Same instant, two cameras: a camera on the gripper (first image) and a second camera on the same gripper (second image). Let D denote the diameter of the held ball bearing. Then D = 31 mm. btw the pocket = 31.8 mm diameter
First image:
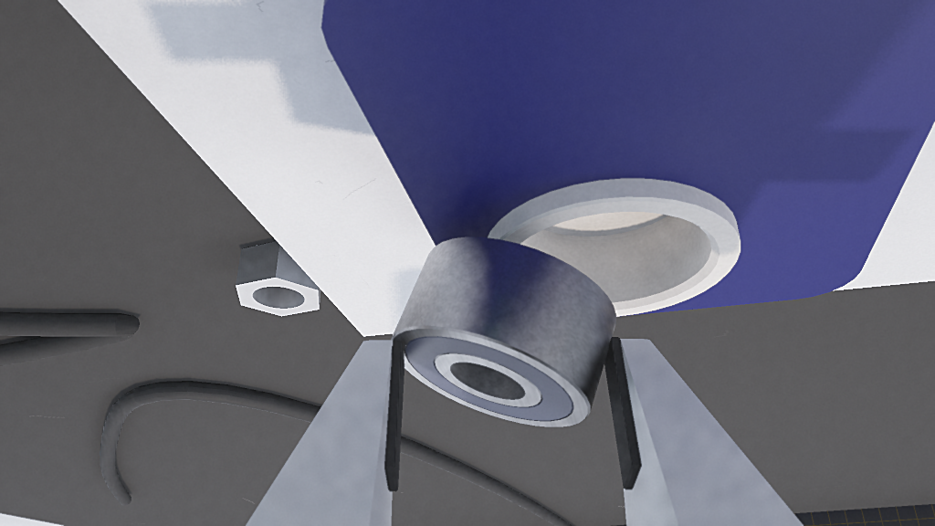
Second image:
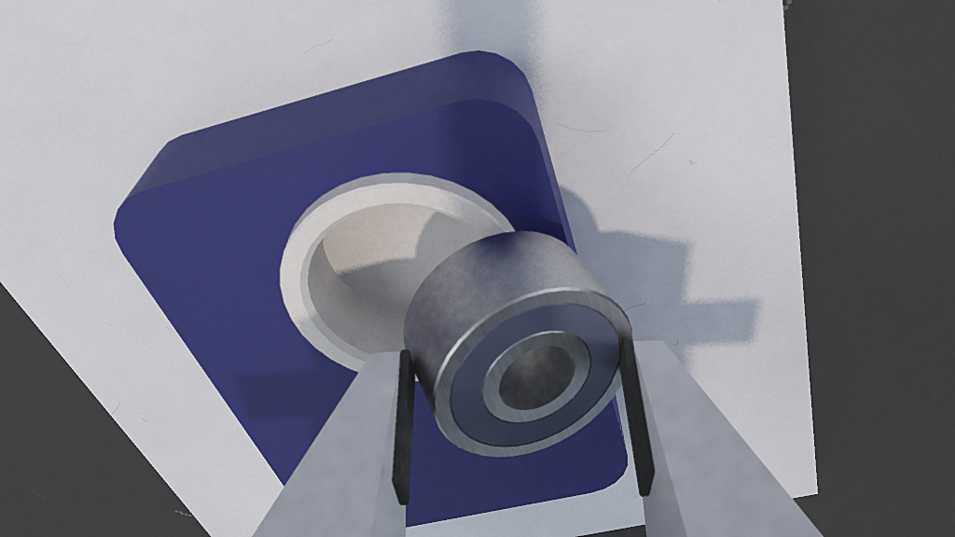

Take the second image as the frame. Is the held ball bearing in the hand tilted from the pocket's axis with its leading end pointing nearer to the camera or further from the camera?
Further

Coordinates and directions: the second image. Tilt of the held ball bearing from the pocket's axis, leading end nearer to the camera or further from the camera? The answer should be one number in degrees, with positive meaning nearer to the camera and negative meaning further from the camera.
-2

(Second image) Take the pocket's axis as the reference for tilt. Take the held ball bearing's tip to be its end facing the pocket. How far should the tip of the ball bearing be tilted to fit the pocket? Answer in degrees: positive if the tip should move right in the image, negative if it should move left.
+20°

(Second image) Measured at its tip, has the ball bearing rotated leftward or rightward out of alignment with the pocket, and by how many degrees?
Leftward, 20°

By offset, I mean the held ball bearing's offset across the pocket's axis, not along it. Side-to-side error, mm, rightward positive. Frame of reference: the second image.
15 mm

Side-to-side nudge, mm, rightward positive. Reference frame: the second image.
-15 mm
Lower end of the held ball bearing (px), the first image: [518, 295]
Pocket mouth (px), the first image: [610, 267]
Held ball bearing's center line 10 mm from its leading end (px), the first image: [498, 351]
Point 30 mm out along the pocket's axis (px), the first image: [630, 453]
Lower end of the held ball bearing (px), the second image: [498, 316]
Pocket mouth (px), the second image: [405, 293]
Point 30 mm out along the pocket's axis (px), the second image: [387, 433]
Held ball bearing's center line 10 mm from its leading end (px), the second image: [523, 356]
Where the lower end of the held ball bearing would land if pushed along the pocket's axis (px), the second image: [498, 294]
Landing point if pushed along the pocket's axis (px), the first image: [517, 264]

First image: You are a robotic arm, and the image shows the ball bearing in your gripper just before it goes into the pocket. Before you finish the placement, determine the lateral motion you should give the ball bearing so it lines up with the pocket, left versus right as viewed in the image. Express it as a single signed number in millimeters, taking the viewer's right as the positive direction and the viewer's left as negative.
+15 mm

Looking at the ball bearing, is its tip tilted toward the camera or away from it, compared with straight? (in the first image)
away
